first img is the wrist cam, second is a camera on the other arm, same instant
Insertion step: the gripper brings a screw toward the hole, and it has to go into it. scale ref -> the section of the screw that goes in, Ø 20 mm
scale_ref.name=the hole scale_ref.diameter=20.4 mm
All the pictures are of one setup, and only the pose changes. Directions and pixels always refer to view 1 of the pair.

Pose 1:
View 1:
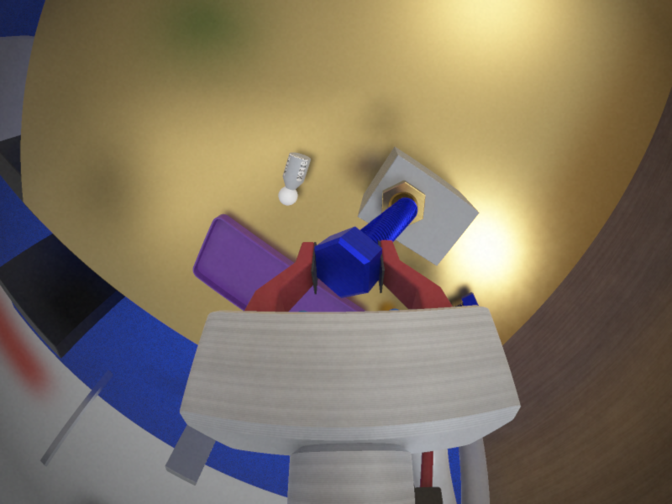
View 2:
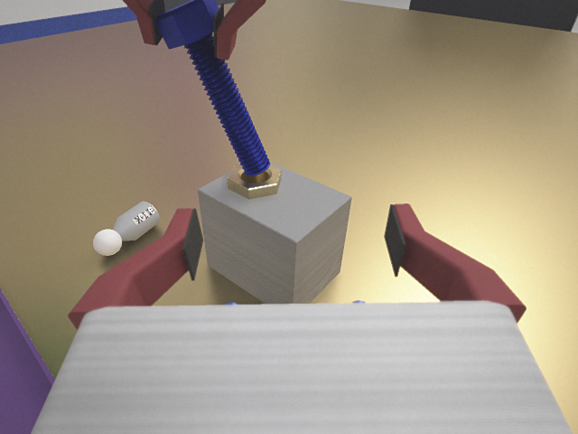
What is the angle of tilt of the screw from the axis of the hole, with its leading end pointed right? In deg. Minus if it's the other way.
21
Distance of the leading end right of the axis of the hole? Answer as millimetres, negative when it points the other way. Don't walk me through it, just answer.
2.1
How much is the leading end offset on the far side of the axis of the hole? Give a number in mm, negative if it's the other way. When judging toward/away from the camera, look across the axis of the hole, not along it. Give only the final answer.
1.5
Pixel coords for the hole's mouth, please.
[403, 206]

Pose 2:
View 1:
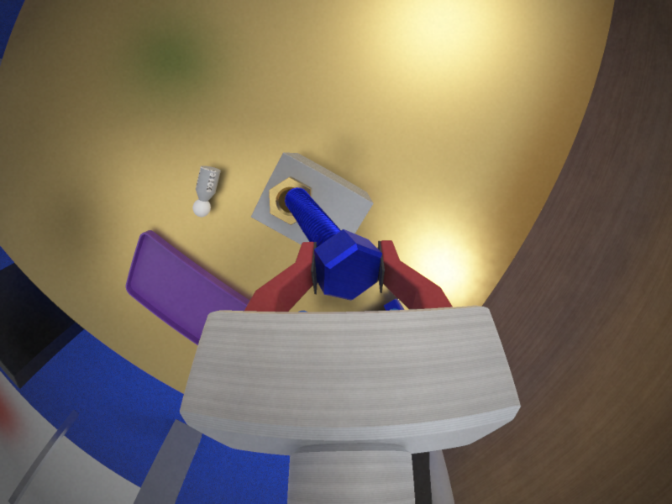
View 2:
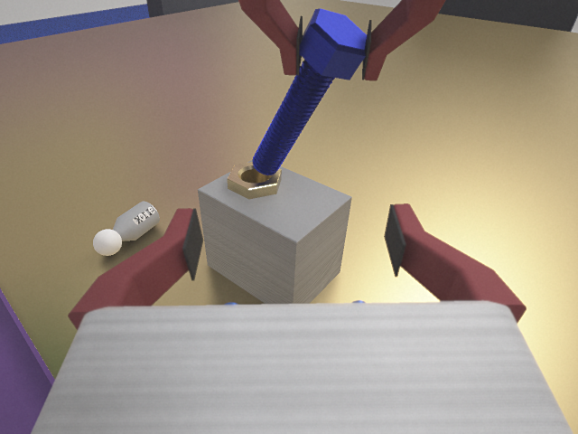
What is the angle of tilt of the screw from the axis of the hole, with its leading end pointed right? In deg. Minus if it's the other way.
-24
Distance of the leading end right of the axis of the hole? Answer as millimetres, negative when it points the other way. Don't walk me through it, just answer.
6.6
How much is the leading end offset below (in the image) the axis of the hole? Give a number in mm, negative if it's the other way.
-3.2
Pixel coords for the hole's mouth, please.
[289, 201]
